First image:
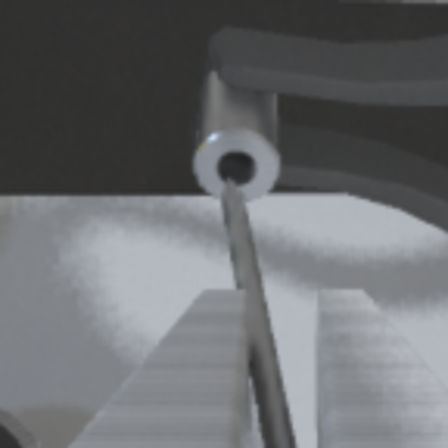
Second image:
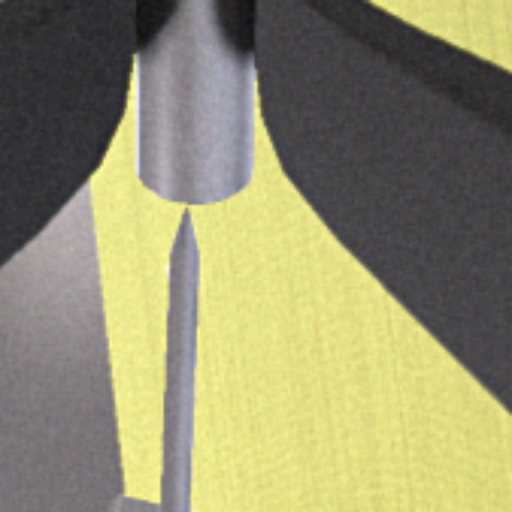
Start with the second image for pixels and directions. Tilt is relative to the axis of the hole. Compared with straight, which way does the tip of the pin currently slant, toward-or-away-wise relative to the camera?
Away from the camera

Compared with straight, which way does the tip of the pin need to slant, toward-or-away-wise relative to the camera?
Toward the camera

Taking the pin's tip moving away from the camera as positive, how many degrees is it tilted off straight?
6°

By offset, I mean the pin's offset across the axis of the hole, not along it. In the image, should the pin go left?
No

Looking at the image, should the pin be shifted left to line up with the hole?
No

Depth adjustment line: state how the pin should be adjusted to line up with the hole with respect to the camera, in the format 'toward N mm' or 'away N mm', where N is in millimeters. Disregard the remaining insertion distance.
toward 1 mm

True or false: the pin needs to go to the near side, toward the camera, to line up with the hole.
True

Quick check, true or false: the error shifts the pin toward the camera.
False

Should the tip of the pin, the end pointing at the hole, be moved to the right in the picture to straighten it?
No

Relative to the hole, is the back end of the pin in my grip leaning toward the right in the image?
No

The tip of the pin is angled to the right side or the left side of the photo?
It is angled to the right side.
